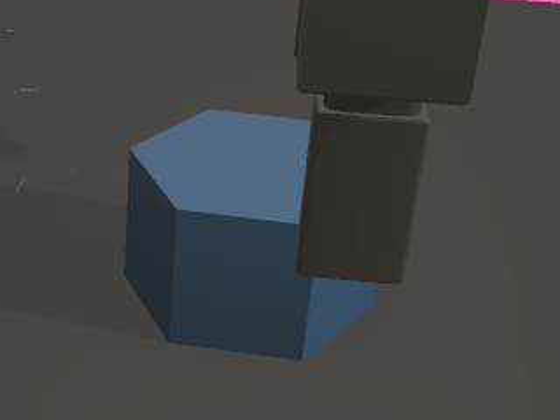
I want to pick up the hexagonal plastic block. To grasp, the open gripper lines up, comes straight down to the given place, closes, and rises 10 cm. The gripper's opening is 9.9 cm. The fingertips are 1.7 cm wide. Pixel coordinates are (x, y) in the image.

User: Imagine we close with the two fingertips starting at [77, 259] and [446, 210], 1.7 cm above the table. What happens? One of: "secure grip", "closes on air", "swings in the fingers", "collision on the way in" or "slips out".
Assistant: secure grip
